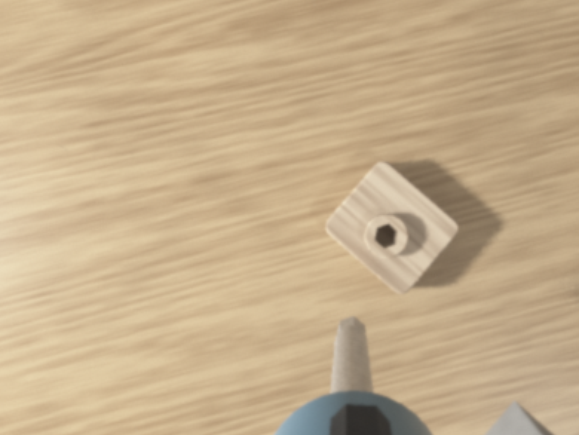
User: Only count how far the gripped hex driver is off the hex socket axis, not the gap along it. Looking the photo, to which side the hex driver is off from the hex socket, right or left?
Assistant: Left
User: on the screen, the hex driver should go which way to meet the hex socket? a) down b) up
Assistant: b
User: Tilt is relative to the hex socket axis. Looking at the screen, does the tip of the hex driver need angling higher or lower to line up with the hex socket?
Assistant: Lower
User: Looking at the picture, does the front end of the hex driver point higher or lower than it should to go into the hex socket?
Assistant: higher
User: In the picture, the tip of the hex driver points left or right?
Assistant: right
